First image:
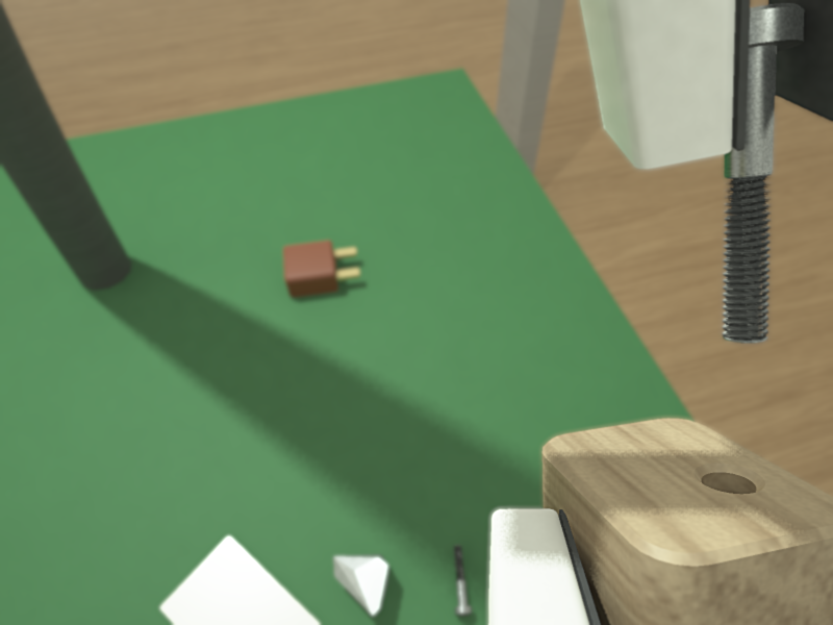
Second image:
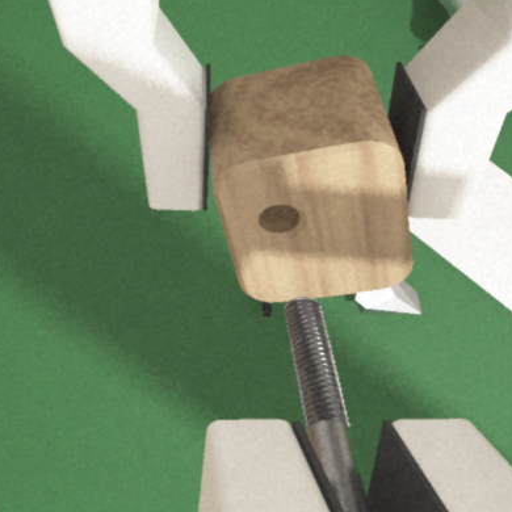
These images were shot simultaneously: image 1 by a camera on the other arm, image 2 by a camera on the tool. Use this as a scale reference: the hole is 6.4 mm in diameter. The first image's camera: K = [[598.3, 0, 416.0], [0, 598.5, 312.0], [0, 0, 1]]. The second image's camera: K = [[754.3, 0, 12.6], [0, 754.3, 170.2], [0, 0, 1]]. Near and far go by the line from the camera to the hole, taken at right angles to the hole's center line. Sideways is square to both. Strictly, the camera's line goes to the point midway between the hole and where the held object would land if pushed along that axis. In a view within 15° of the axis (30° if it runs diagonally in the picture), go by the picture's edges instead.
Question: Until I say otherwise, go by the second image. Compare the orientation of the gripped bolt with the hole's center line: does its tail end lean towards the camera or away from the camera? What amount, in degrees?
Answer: Away, 1°
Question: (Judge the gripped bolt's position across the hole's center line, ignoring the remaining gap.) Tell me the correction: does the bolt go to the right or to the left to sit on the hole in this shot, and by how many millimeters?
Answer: To the left, 1 millimeter
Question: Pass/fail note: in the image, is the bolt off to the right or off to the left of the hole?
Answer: Off to the right
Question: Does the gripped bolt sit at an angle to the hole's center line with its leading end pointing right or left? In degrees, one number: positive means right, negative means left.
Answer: -2
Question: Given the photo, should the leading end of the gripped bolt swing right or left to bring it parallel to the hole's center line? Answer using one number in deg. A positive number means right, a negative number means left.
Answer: 2
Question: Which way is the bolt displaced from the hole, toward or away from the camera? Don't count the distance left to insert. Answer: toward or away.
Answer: toward
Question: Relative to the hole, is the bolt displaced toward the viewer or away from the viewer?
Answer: Toward the viewer
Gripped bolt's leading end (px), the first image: (744, 338)
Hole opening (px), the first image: (728, 477)
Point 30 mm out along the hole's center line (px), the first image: (742, 246)
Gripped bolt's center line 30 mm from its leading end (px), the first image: (749, 68)
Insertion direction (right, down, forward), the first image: [0.06, 0.97, 0.22]
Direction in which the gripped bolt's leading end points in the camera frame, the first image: [0.10, 0.97, 0.21]
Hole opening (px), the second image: (279, 223)
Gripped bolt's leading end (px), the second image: (302, 307)
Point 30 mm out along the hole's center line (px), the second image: (305, 384)
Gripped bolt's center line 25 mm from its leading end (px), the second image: (339, 480)
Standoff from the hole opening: 20 mm
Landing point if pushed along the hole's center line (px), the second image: (285, 209)
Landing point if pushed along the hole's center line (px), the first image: (735, 489)
